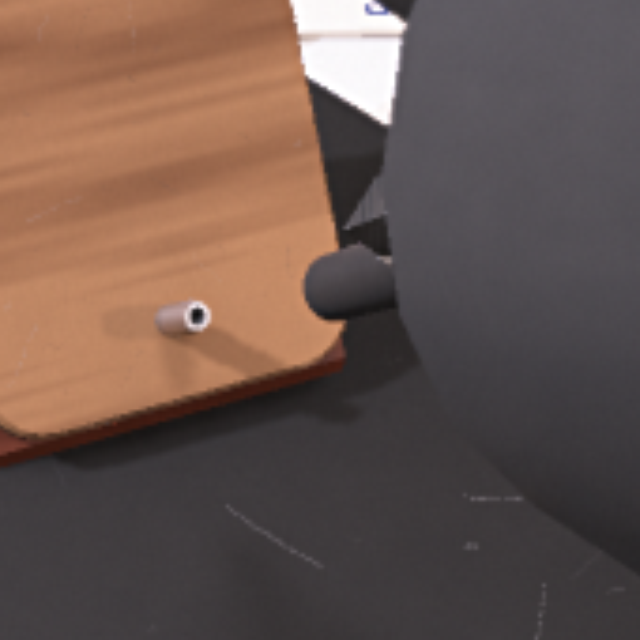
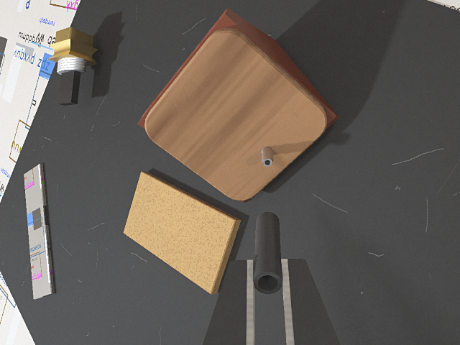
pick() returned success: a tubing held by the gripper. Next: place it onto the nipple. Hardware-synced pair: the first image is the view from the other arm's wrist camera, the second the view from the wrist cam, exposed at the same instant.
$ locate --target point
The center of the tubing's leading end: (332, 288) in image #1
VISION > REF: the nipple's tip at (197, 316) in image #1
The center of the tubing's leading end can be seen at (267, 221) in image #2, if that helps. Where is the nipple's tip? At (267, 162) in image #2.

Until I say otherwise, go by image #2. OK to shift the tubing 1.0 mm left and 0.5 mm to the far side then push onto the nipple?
No. That move goes the wrong way. Tilt the tubing's tail end 4° to the far side, pivoting on its leading end. Shift the tubing 1.0 mm right and 0.5 mm to the far side. Then guide it straight on.

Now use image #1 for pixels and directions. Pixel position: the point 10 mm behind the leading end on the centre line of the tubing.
(371, 276)

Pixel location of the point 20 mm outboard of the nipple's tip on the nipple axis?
(247, 309)

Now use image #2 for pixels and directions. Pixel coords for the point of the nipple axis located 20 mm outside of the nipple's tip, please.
(268, 184)

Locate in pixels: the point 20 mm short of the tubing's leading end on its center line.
(267, 253)

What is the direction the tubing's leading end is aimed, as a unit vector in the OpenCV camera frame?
[0.08, -0.45, 0.89]

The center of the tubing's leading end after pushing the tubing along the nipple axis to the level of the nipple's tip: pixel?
(265, 161)

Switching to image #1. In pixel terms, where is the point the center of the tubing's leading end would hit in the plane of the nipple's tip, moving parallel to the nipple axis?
(194, 310)

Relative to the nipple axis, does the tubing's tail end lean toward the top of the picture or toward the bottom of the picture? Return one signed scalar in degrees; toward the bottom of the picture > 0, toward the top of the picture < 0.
-4

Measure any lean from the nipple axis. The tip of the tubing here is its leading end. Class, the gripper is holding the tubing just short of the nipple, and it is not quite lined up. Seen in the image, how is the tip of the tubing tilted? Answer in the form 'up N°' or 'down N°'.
down 4°
